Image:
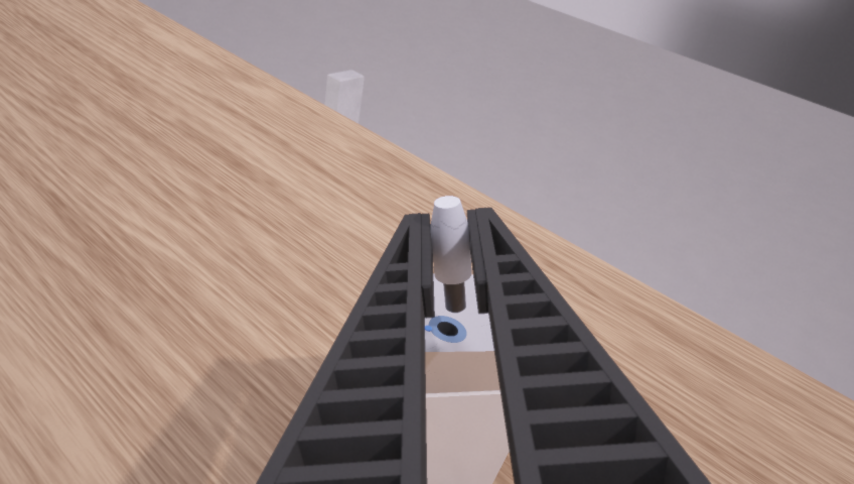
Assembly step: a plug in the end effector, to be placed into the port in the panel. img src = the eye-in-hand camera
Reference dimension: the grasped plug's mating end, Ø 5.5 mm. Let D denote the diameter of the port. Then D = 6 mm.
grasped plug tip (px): x=456, y=308
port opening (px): x=447, y=328
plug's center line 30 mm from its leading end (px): x=447, y=207
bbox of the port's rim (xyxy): [437, 321, 458, 336]
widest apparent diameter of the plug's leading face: 15 px
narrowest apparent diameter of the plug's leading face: 9 px
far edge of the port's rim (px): x=450, y=322
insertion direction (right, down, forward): [-0.27, 0.82, 0.51]
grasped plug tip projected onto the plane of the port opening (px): x=447, y=330
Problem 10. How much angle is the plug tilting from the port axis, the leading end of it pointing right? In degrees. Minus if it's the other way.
20
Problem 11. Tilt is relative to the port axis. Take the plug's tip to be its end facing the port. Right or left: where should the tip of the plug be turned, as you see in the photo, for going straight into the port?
left
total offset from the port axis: 0.7 mm
